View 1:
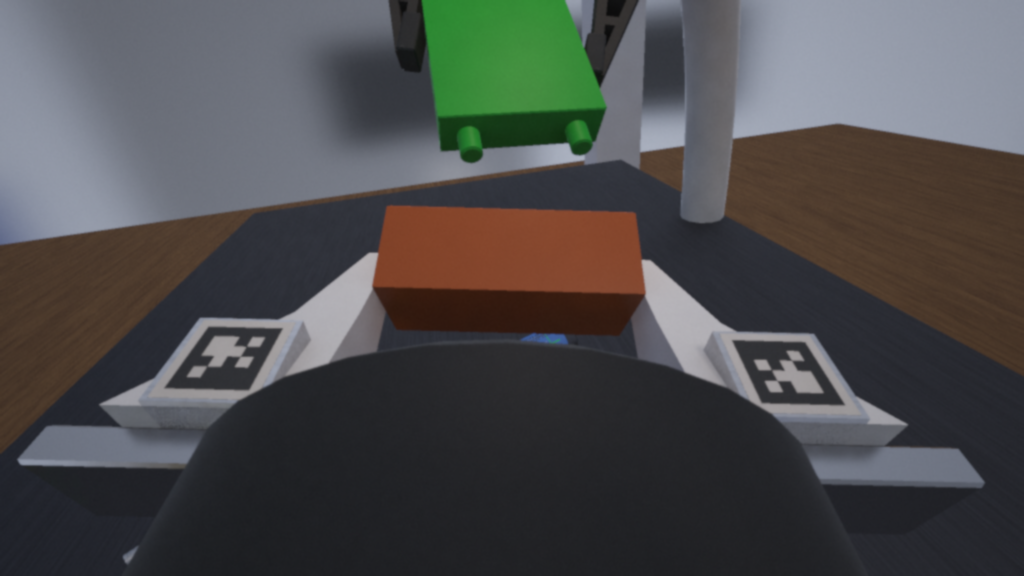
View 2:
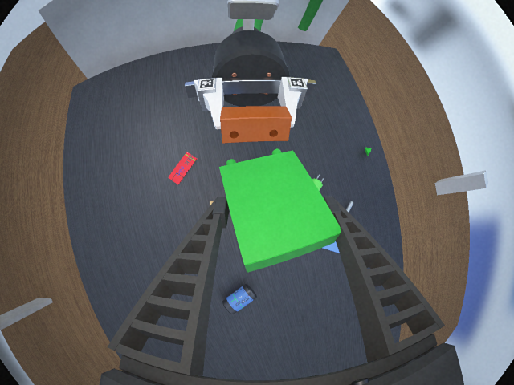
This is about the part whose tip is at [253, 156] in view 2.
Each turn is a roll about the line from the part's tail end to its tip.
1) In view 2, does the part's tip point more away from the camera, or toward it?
Away

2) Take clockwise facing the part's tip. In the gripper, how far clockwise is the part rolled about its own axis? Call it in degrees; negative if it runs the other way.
+2

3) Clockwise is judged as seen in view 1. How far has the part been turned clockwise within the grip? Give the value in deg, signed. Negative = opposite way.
+2
